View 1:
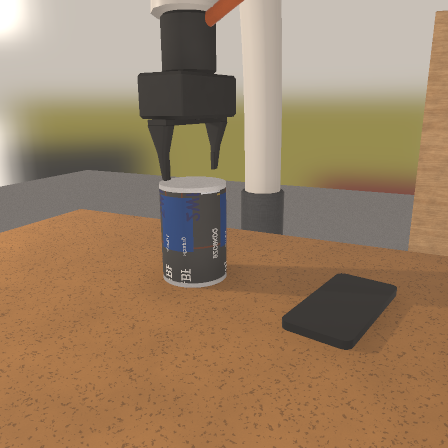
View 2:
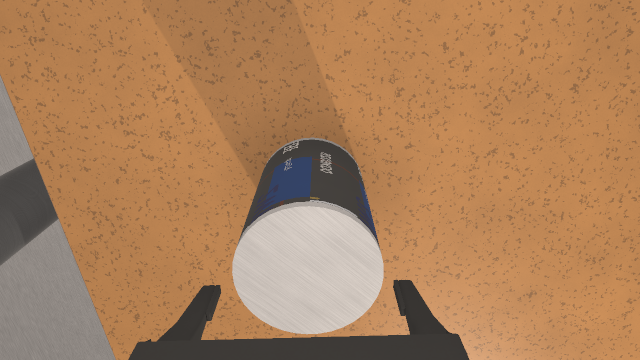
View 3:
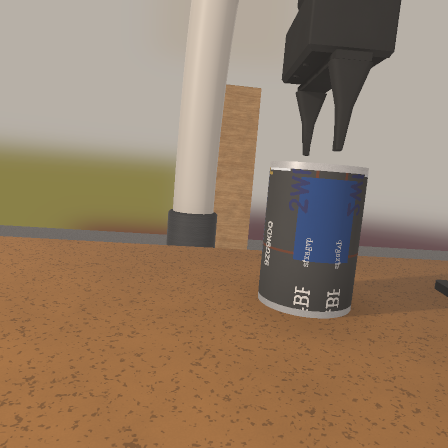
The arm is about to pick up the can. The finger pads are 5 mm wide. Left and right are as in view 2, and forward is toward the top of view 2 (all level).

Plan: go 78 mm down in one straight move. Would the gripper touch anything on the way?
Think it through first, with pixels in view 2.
Path of the gripper's tip: (306, 285) to (310, 211)
Height above the table: 118 mm to 41 mm
After 63 mm, the body of the gripper hits the can at (383, 276).
Answer: Yes.
